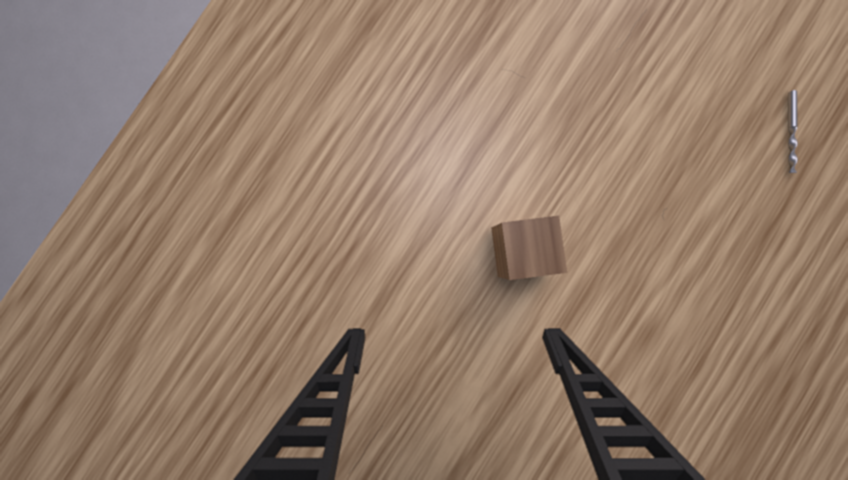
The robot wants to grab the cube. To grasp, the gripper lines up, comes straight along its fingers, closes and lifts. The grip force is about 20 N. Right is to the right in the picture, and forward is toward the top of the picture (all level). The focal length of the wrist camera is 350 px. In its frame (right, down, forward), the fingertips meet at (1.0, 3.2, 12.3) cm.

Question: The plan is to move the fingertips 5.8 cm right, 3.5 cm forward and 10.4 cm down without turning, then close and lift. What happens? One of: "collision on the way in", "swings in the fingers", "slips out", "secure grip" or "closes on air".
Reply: secure grip

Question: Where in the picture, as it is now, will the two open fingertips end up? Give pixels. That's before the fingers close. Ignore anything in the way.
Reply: (481, 244) and (577, 243)

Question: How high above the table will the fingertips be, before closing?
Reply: 1.2 cm

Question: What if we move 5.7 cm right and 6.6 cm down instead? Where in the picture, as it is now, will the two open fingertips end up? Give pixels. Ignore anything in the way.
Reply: (493, 306) and (608, 306)

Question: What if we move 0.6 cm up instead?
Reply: (362, 336) and (548, 336)

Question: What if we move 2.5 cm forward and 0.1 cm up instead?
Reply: (365, 262) and (542, 262)

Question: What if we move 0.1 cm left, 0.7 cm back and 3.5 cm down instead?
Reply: (376, 332) and (514, 332)
